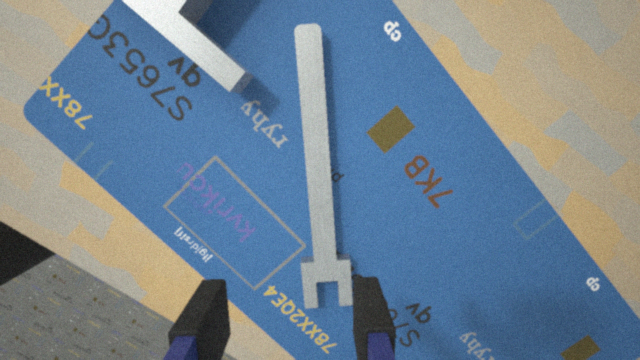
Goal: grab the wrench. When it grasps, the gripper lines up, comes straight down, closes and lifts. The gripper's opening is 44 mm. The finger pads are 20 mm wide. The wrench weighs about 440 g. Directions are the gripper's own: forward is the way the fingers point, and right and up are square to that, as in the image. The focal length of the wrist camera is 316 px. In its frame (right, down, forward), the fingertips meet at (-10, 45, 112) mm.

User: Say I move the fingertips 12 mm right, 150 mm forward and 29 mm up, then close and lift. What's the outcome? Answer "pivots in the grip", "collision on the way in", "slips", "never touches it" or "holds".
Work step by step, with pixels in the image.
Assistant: Open fingertips: (292, 157) and (347, 156)
Their height above the table: 8 mm
Way in: clear.
The fingers overlap it by 4 mm from their tips.
Width at the pads: 19 mm
Once gripped, the pads press on it head-on.
Weight: about 440 g
Center of mass: (320, 191), 29 mm horizontally from the middle of where it's gripped
The pads can hold that.
Answer: holds
